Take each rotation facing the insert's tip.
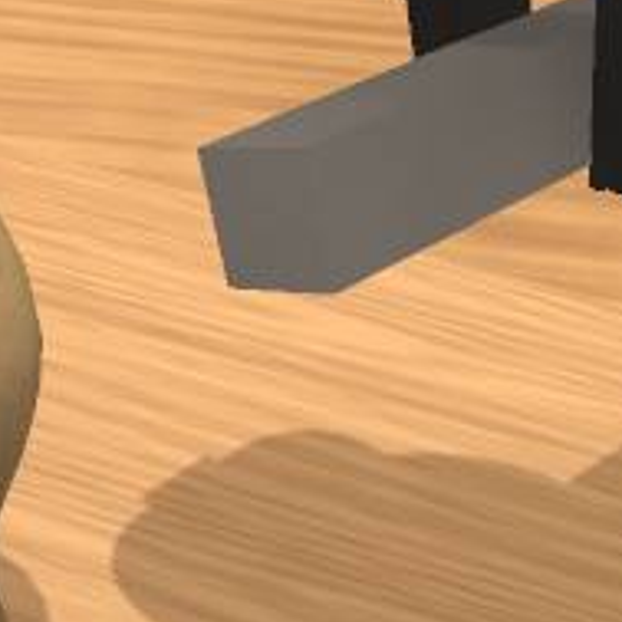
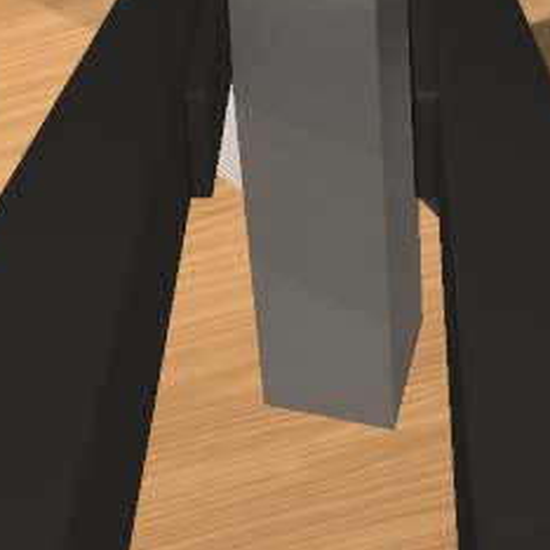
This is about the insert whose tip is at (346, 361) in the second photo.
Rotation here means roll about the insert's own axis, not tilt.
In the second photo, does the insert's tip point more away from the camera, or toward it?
away
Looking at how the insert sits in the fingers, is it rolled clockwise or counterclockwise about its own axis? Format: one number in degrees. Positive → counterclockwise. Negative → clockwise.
14
